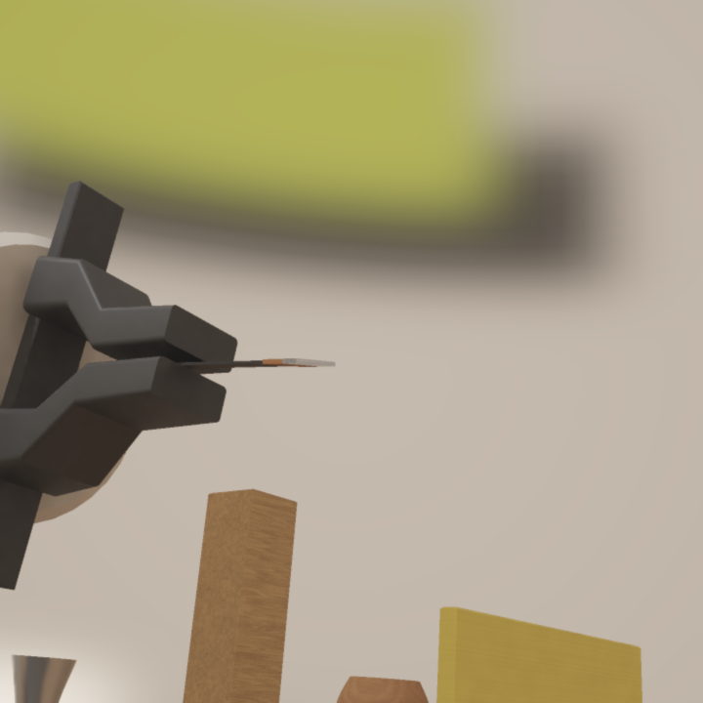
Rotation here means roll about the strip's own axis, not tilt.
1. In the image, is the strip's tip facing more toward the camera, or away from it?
Toward

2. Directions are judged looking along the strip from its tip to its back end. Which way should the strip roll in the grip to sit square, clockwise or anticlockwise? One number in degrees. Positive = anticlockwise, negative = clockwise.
-17
